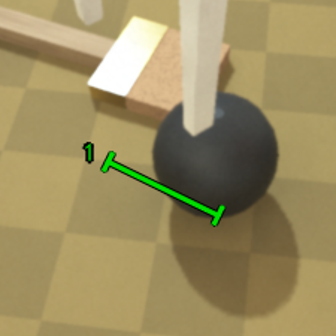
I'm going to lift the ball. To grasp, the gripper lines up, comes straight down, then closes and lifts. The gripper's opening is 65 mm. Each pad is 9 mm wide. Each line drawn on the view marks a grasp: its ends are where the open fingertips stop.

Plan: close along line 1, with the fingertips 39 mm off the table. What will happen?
A finger catches its edge, and pushes it aside.
